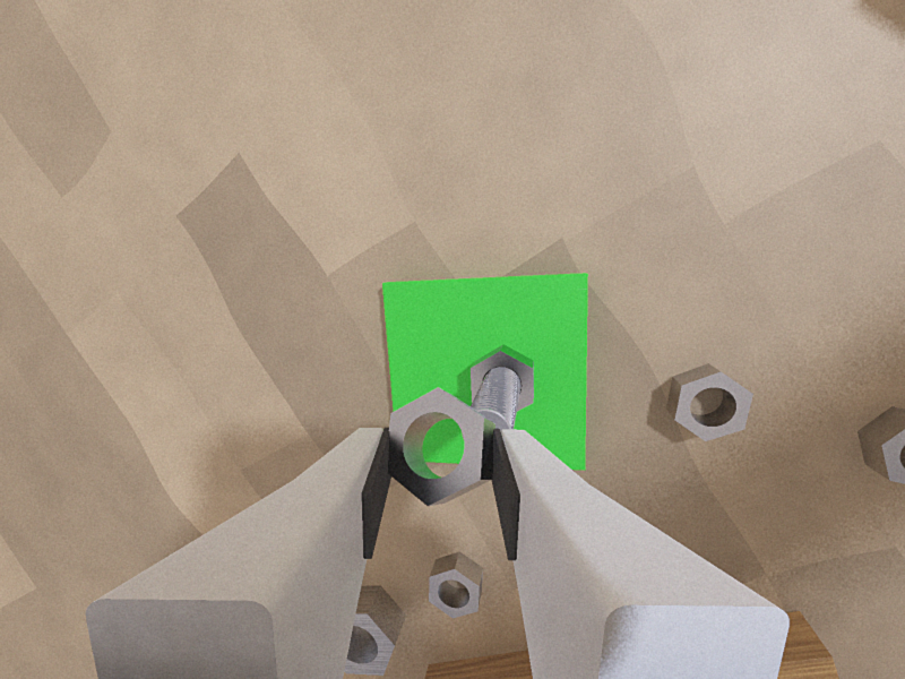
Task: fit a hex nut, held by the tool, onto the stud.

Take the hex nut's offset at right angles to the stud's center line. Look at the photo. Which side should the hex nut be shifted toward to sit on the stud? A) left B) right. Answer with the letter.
B
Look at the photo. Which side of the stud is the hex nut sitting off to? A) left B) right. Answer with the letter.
A
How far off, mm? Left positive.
8 mm
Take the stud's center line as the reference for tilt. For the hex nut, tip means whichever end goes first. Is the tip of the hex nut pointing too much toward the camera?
No
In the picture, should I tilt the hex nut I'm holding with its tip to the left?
Yes
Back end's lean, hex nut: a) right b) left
b
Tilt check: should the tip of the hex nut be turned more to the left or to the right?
left
